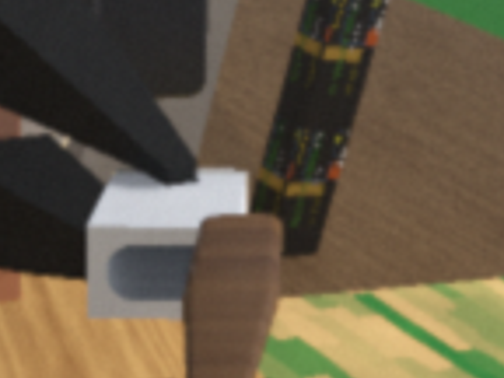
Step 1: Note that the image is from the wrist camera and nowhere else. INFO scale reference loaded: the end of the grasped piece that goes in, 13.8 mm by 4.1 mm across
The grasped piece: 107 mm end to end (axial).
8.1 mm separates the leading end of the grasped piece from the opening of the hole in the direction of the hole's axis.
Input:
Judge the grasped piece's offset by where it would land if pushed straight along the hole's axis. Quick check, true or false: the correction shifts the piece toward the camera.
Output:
False
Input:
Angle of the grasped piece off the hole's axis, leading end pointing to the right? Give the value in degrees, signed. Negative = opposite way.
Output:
0
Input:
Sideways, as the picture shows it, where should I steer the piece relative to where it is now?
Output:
Further left
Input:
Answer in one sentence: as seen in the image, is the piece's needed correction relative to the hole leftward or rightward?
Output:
Its needed correction is leftward.
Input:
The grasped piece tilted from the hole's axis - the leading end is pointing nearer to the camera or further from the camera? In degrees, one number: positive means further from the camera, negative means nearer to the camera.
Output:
0
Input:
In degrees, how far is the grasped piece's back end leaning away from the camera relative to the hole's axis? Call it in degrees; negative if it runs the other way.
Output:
0
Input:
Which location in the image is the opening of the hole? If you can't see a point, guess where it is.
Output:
(162, 273)
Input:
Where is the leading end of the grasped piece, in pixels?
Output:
(241, 220)
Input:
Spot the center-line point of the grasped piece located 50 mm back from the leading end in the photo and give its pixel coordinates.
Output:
(227, 325)
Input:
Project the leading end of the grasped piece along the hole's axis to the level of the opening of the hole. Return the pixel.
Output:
(243, 207)
